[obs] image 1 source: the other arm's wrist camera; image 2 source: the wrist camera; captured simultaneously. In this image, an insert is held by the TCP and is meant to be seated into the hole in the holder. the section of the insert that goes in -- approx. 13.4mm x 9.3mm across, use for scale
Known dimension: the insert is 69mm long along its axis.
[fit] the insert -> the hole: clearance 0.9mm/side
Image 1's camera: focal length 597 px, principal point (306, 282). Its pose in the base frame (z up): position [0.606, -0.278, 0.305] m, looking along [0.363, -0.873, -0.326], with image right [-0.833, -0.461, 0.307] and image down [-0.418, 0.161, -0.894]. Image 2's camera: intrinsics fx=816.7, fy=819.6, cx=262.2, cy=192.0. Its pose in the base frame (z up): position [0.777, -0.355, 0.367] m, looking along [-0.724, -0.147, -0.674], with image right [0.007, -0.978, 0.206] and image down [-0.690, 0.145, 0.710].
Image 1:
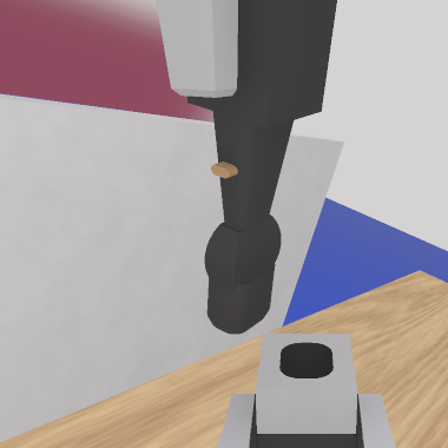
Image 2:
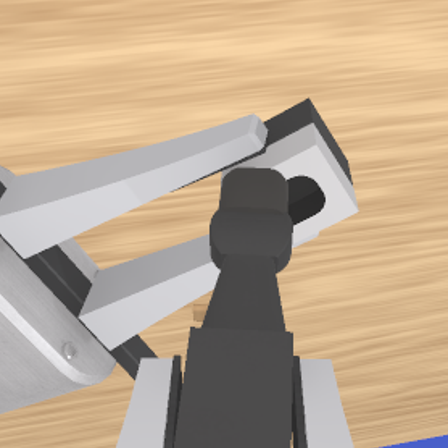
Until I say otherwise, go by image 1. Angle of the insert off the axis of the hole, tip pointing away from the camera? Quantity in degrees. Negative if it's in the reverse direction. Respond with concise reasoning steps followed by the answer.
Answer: If it were straight, the insert would be seen about 65° from end-on
It's seen about 55° from end-on
Its tail end leans 65 - 55 = 10° toward the camera, so its tip points away from the camera
=> 10
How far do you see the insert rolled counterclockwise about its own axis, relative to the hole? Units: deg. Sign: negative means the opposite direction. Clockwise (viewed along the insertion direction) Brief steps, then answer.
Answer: Across its tip, its midline runs from (223, 310) to (253, 325)
Matched to the hole, that would run from (219, 315) to (257, 320)
So it's rolled about 32° clockwise
=> -32
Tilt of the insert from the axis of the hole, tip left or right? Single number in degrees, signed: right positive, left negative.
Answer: -7
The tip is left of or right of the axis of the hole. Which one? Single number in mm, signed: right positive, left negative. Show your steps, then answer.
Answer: Tip at (238, 318), hole at (306, 359)
Gap along the axis ≈ 10.2 mm
Pushed straight in, it lands at (240, 361)
Its miss has a component of 65.9 px left
Scale that way ≈ 4.71 px/mm
Offset = 65.9 / 4.71 = 14.0 mm
=> -14.0
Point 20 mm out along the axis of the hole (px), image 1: (306, 272)
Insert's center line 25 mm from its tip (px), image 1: (248, 206)
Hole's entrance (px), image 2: (290, 203)
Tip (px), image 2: (255, 182)
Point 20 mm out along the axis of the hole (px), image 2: (295, 257)
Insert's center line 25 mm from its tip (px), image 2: (248, 275)
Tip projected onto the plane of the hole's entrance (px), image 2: (254, 157)
